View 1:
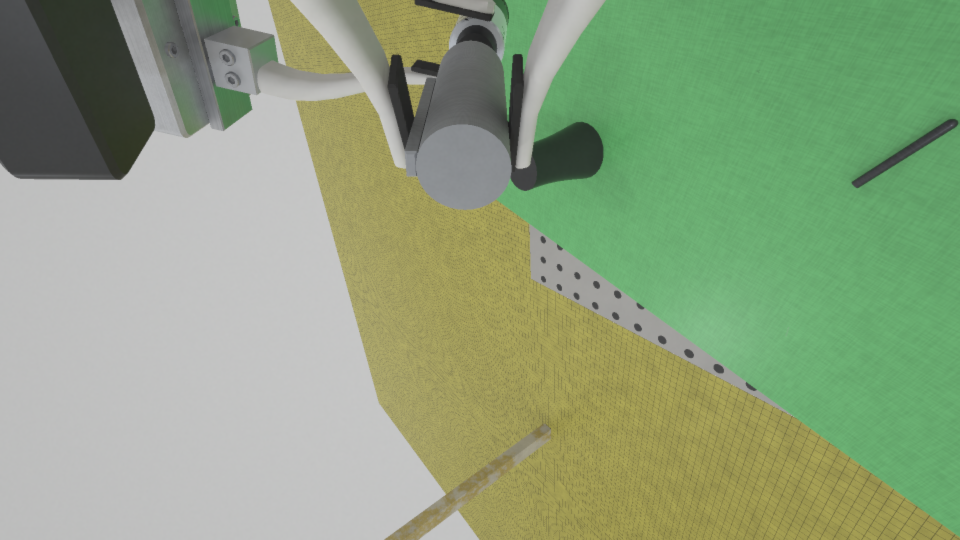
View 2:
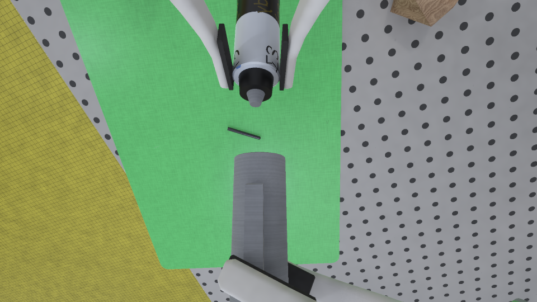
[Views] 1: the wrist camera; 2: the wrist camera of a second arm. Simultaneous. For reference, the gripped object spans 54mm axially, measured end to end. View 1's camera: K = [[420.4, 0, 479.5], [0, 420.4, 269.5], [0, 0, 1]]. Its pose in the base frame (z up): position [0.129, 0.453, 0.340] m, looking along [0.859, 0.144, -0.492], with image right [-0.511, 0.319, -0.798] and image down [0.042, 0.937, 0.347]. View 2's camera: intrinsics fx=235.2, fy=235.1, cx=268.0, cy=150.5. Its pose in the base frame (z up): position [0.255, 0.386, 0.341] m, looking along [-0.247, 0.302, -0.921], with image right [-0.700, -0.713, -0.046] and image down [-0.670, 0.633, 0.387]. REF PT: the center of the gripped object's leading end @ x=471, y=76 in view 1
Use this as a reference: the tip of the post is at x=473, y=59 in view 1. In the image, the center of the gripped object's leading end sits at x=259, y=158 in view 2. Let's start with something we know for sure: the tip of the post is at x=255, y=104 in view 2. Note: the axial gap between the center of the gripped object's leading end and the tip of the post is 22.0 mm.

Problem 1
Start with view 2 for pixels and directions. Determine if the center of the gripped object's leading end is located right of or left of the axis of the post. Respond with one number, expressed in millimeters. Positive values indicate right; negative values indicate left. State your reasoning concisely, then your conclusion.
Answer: Leading end at x=259, y=158, post at x=255, y=104
Gap along the axis ≈ 22.0 mm
Pushed straight on, it lands at x=261, y=105
Its miss has a component of 5.7 px right
Scale that way ≈ 2.48 px/mm
Offset = 5.7 / 2.48 = 2.3 mm
=> 2.3

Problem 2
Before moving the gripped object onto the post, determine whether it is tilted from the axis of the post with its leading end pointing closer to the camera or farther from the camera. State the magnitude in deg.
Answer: 4° closer

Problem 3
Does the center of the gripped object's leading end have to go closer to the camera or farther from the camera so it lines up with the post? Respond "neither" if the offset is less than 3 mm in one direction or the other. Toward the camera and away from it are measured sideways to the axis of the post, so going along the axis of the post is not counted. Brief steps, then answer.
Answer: View 2: leading end at x=259, y=158, post at x=255, y=104
View 1: leading end at x=471, y=76, post at x=473, y=59
Let g be the gap along the axis, d the offset away from view 2's camera, and s the offset to the right in view 2
s ≈ 2.3 mm
In view 2 it looks 19.6 mm out along the axis: 0.87 g + 0.49 d - 0.01 s = 19.6
In view 1 it looks 0.8 mm across the axis (right is positive): 1.0 d - 0.08 s = 0.8
Solving: g = 22.0 mm, d = 1.0 mm
=> neither
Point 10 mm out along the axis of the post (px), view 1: x=470, y=69
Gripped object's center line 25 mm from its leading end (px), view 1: x=468, y=111
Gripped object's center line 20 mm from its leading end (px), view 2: x=259, y=213
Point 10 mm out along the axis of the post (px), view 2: x=254, y=127
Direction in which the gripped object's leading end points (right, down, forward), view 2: [0.00, -0.97, 0.25]
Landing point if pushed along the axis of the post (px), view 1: x=477, y=52
